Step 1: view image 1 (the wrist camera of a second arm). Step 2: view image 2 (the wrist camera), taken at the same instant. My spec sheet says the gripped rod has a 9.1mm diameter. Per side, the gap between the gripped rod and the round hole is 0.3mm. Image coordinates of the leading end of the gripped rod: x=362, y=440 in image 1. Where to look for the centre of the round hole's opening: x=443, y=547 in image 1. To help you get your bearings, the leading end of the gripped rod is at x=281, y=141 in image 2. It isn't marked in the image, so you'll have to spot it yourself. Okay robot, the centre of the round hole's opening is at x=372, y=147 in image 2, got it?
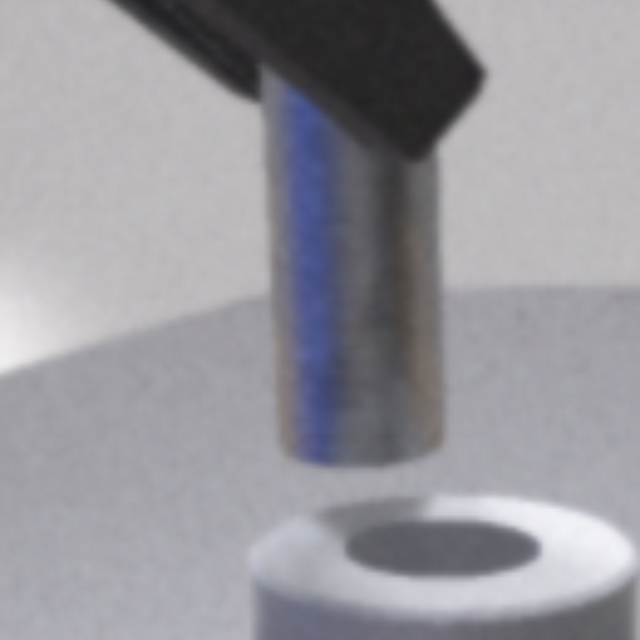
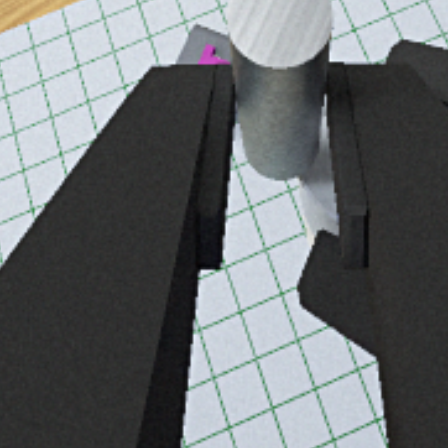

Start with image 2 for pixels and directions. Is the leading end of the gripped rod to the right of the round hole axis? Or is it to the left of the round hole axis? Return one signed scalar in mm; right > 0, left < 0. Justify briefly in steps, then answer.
Tip at x=281, y=141, round hole at x=372, y=147
Gap along the axis ≈ 2.9 mm
Pushed straight in, it lands at x=282, y=149
Its miss has a component of 89.4 px left
Scale that way ≈ 8.28 px/mm
Offset = 89.4 / 8.28 = 10.8 mm
=> -10.8
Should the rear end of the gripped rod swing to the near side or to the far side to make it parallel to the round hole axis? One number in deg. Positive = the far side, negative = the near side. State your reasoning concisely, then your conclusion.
If it were straight, the gripped rod would be seen about 19° from end-on
It's seen about 16° from end-on
Its rear end leans 19 - 16 = 3° to the near side, so its tip points to the far side
=> 3
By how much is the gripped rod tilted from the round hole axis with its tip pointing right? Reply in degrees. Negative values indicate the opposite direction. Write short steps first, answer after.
Tip at x=281, y=141
30 mm back along its center line: x=279, y=47
If it were straight, that would be at x=260, y=31
The difference has a component of 19.1 px right
At about 10.89 px/mm, that's 19.1 / 10.89 = 1.8 mm
Its rear end leans asin(1.8 / 30) = 3° that way, so its tip points left
=> -3
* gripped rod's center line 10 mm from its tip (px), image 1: x=355, y=259
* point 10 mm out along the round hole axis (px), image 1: x=443, y=346
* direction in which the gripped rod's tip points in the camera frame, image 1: [0.02, 0.97, 0.24]
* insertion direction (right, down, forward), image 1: [0.00, 0.99, 0.17]
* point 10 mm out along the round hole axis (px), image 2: x=373, y=117
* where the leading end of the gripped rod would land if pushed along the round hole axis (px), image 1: x=362, y=491
